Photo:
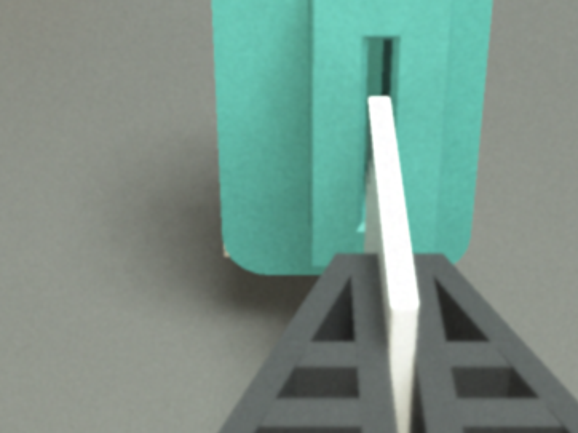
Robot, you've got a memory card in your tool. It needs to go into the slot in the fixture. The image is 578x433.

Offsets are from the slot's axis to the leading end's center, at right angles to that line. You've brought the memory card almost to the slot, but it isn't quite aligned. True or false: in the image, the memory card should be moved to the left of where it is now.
False

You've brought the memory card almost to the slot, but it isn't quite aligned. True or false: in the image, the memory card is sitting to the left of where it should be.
True

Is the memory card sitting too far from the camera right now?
Yes

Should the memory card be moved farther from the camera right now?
No
